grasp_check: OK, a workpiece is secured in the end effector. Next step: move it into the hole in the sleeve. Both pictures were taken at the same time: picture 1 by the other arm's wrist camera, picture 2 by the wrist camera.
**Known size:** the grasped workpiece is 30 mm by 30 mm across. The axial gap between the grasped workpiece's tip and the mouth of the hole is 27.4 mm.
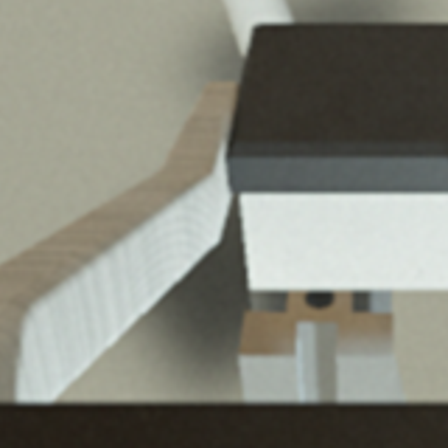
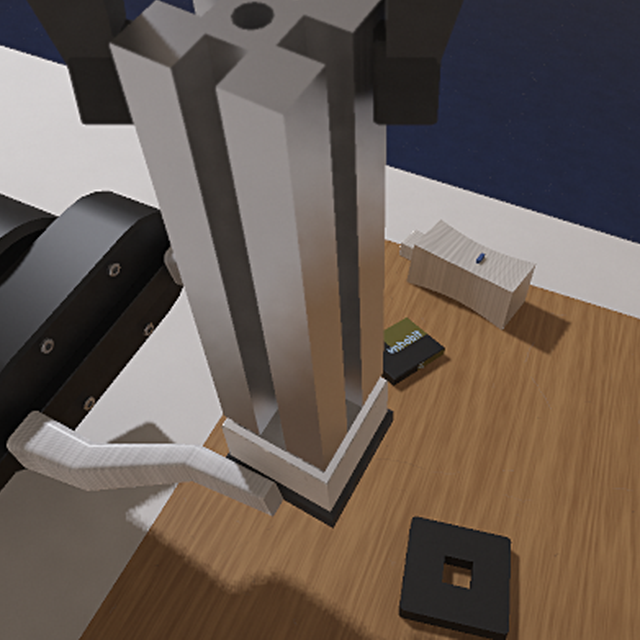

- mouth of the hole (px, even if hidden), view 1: (357, 219)
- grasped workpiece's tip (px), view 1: (319, 297)
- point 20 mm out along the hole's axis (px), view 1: (358, 296)
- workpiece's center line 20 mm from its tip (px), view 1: (322, 361)
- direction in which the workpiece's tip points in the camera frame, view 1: [0.00, -0.80, -0.60]
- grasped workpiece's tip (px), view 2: (304, 393)
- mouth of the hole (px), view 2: (306, 402)
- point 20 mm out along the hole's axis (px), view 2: (301, 370)
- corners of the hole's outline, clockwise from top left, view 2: (289, 339), (376, 383), (324, 473), (233, 422)
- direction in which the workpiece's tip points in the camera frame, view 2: [0.00, 0.65, 0.76]
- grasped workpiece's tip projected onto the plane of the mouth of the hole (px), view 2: (310, 436)
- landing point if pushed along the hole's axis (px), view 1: (314, 196)
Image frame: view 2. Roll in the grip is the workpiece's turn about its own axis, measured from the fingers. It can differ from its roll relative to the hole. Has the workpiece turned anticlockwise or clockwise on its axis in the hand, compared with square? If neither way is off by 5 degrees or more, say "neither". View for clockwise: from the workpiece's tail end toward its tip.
clockwise
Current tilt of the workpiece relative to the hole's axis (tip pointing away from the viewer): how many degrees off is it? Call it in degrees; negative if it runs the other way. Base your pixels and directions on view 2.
0
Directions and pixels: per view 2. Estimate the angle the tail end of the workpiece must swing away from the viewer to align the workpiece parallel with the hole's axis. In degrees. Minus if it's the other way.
0
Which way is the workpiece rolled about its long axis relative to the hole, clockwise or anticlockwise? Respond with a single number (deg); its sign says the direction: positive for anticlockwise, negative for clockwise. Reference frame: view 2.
0
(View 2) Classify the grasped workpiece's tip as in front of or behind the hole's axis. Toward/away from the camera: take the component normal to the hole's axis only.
in front
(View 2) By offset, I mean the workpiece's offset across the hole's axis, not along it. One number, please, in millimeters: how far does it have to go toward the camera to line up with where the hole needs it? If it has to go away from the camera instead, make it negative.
-10.5 mm
